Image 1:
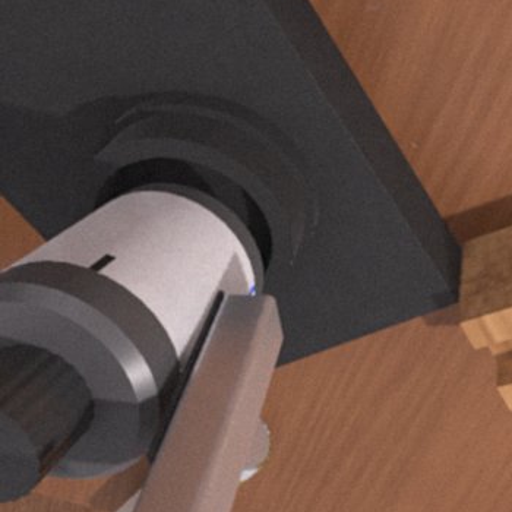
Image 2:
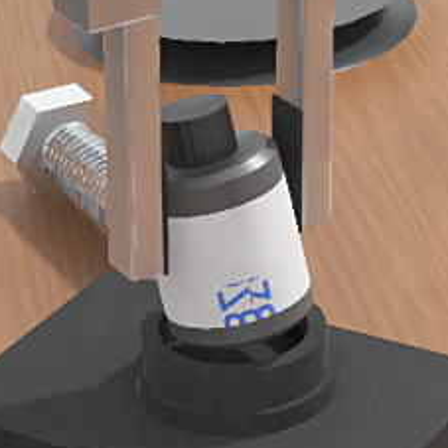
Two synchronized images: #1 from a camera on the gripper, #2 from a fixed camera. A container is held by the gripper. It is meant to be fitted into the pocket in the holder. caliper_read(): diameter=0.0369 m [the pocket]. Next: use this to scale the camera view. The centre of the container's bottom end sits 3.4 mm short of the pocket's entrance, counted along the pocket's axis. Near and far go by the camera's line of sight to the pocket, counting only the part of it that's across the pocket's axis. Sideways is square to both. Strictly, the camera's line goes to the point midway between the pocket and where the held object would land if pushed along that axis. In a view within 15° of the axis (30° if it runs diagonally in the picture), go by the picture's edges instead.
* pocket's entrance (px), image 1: [184, 234]
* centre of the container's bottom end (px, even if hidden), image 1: [184, 259]
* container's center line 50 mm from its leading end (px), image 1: [9, 421]
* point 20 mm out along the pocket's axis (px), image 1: [143, 298]
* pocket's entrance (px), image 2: [233, 325]
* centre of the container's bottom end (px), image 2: [243, 319]
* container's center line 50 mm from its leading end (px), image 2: [196, 130]
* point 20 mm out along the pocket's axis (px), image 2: [229, 253]
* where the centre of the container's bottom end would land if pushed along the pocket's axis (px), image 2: [243, 332]
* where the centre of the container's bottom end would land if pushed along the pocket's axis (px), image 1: [190, 250]
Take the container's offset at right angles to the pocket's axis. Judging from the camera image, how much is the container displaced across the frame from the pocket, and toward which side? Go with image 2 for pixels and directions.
3 mm toward the right
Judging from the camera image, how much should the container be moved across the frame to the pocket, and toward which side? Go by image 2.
3 mm toward the left
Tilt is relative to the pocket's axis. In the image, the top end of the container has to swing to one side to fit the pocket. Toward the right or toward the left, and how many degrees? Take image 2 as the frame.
Toward the right, 10°
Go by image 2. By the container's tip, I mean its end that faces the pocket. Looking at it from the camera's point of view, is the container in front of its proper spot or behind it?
front
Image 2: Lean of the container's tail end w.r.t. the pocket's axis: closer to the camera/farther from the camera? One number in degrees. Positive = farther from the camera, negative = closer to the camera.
6
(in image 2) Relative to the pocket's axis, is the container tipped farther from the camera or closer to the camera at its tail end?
farther
